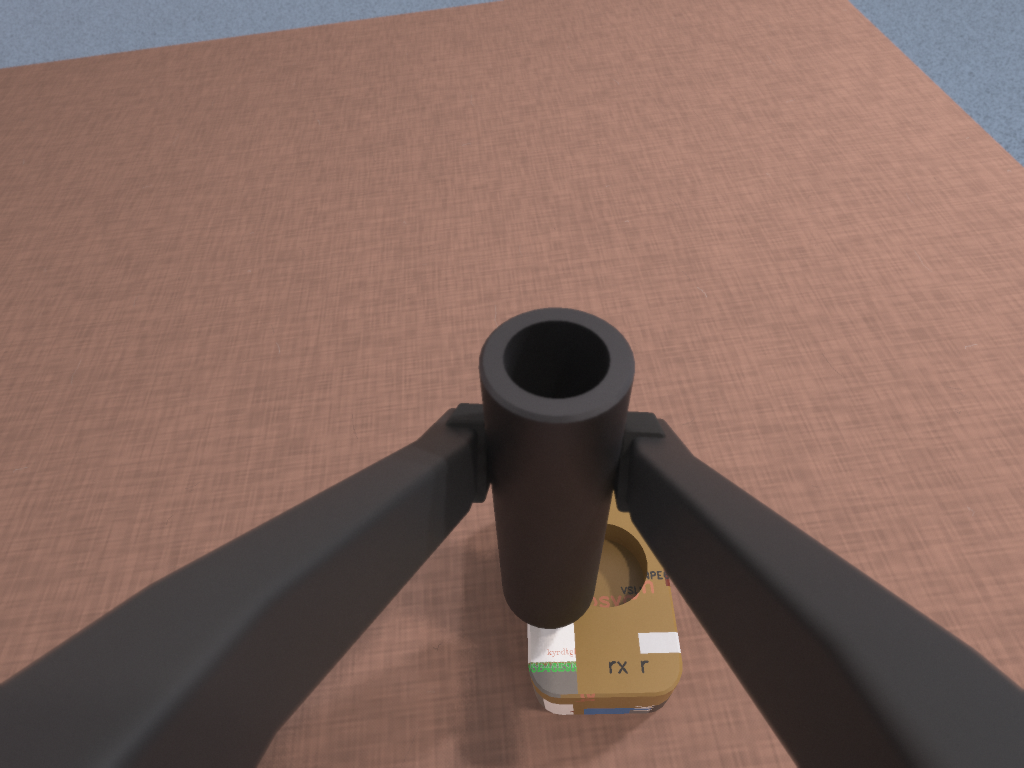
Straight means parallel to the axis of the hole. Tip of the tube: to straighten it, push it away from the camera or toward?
Away
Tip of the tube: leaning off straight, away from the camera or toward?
Toward
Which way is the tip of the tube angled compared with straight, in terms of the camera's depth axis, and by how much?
Toward the camera, 4°
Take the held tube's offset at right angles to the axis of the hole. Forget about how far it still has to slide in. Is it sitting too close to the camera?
Yes
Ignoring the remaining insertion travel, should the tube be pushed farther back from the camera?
Yes.
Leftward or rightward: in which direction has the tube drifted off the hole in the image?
Leftward
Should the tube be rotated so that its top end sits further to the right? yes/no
no
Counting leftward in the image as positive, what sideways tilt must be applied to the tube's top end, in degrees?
3°
